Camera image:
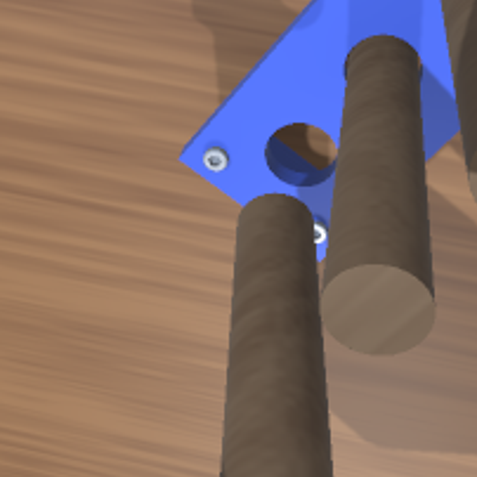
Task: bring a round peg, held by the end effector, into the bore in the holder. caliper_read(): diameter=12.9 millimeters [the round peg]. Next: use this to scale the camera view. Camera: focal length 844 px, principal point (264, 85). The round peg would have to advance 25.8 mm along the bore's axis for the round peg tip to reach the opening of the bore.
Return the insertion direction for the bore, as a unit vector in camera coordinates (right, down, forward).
[0.14, -0.42, 0.90]

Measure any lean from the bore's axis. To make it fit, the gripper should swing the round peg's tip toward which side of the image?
Right

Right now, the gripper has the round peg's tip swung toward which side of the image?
Left

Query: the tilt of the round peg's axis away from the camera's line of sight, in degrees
35°

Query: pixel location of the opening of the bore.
(301, 155)

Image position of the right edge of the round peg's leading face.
(313, 231)

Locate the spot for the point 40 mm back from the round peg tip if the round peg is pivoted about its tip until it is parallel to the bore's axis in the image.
(235, 411)

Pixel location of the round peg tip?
(275, 225)

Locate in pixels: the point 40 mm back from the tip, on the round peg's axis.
(276, 414)

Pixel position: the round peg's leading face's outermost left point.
(237, 220)

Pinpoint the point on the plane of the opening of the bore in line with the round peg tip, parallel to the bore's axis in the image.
(292, 149)

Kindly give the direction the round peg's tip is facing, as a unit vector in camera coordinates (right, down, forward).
[0.01, -0.43, 0.90]

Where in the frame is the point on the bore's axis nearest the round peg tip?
(286, 232)
